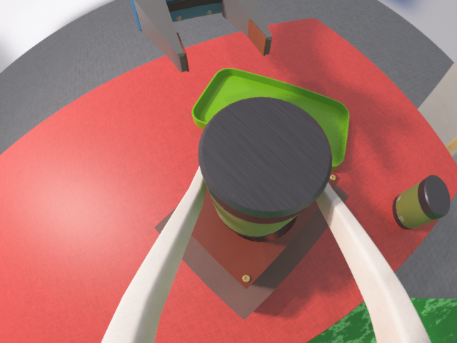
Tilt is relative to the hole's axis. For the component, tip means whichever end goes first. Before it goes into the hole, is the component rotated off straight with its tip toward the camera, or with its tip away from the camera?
It's rotated with its tip away from the camera.
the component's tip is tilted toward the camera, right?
no
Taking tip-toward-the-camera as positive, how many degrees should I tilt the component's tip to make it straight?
1.6 degrees
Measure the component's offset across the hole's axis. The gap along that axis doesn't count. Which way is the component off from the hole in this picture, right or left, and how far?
Left, 5 mm
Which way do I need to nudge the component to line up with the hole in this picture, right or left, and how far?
Right, 5 mm
